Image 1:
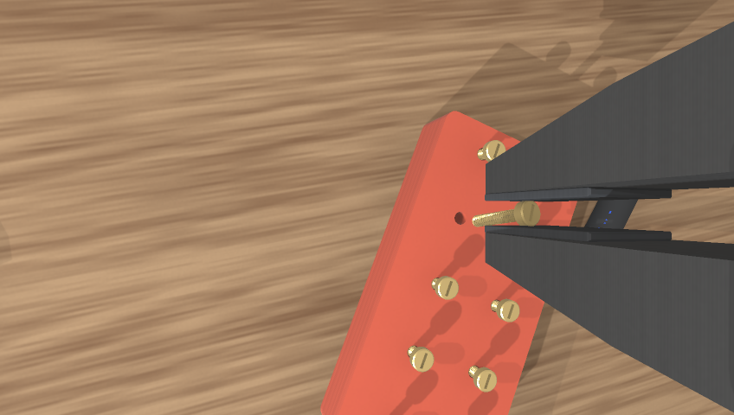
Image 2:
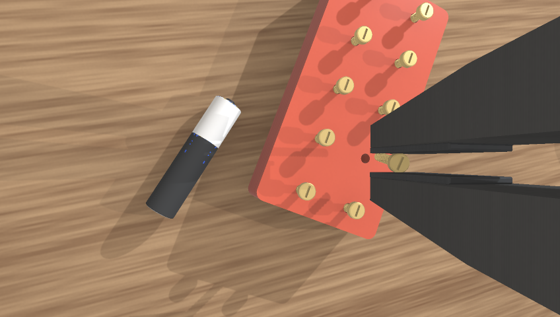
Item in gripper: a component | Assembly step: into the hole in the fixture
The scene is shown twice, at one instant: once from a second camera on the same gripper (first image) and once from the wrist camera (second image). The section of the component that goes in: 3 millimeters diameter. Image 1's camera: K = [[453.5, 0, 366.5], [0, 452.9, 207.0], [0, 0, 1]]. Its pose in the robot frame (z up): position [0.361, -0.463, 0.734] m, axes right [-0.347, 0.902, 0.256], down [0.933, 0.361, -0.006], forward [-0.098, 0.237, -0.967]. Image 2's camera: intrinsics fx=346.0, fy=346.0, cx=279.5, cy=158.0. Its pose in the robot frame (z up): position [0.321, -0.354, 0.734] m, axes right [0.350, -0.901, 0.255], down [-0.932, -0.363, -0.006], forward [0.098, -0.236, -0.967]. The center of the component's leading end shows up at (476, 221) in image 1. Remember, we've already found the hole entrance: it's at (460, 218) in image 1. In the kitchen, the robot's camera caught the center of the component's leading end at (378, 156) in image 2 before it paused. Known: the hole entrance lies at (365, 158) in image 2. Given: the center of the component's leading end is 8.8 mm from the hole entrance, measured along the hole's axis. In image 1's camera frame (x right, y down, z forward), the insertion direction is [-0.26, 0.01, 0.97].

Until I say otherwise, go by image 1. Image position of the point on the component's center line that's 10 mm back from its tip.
(504, 216)
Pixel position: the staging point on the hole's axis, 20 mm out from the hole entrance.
(500, 219)
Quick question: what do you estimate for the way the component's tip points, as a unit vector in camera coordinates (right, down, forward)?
[-0.44, 0.13, 0.89]
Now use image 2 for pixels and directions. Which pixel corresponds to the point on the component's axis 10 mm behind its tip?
(389, 160)
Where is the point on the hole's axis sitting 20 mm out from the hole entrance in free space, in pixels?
(398, 158)
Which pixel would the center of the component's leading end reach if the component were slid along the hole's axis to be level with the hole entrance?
(365, 156)
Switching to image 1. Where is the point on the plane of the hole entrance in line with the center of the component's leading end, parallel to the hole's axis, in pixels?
(460, 220)
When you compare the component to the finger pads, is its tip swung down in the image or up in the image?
Down
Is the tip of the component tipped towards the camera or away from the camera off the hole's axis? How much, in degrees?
11.4° towards
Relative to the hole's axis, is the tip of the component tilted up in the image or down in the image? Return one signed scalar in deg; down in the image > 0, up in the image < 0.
7.4
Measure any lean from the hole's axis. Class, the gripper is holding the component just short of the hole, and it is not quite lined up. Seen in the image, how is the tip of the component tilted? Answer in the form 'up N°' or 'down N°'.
down 7.4°
